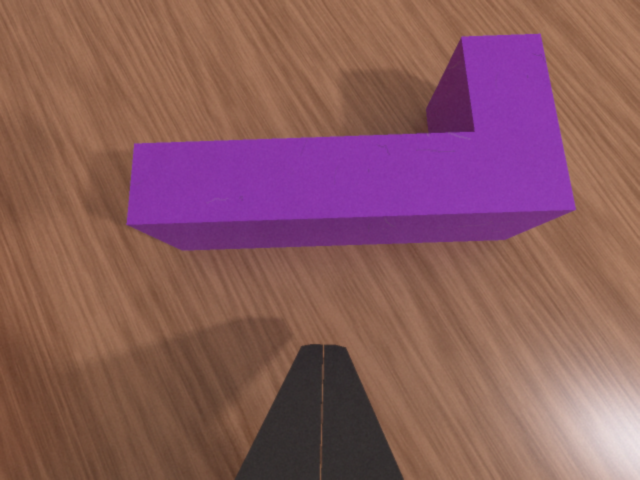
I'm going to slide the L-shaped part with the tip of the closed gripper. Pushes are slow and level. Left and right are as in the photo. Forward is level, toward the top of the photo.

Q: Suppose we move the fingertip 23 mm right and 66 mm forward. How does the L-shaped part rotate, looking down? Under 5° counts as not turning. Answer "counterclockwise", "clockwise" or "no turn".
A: no turn

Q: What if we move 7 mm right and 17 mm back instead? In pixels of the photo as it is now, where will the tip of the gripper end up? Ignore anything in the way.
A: (353, 429)
